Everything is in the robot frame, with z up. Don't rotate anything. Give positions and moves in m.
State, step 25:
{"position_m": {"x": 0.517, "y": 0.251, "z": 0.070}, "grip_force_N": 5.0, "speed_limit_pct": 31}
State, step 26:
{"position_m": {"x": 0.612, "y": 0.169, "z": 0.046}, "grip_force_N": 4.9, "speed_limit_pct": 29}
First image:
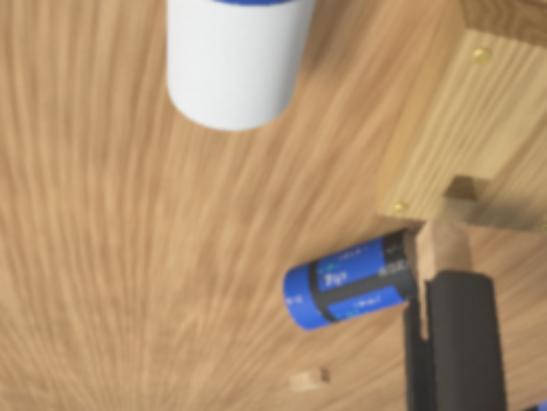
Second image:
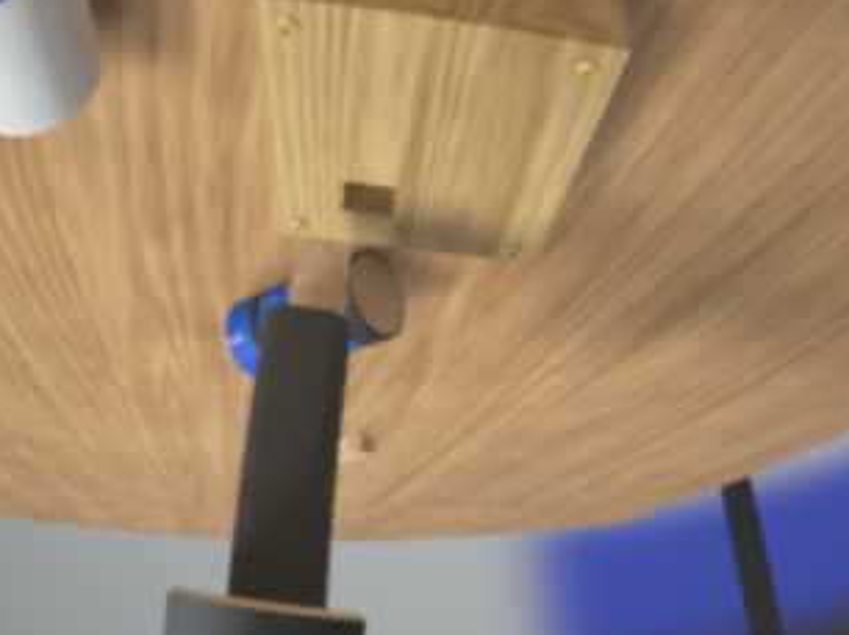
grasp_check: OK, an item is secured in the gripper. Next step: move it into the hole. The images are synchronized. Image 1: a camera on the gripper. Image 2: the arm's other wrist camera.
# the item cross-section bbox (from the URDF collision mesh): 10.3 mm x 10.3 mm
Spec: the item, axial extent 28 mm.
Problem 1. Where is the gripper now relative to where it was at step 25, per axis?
{"x": 0.095, "y": -0.082, "z": -0.024}

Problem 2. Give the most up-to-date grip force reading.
4.9 N

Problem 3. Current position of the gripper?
{"x": 0.612, "y": 0.169, "z": 0.046}

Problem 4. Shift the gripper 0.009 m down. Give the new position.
{"x": 0.612, "y": 0.169, "z": 0.037}
